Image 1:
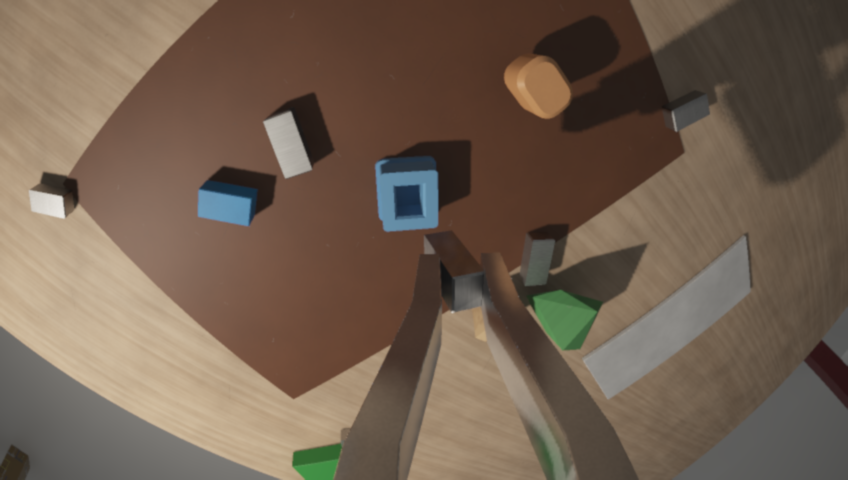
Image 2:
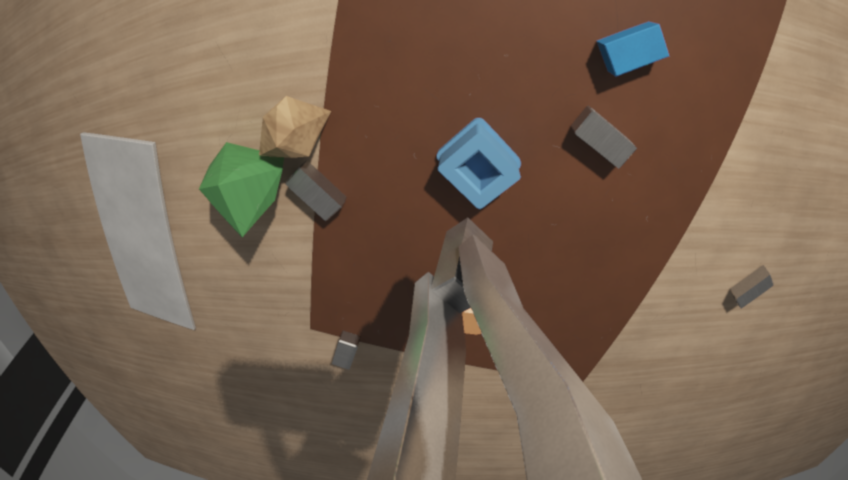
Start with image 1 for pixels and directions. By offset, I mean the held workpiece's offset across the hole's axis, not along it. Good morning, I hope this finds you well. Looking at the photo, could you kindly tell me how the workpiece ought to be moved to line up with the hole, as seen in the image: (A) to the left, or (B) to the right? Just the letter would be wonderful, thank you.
A
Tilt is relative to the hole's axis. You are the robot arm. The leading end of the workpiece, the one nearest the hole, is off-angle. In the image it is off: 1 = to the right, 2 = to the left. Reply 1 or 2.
2
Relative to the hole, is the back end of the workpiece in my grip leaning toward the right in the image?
Yes
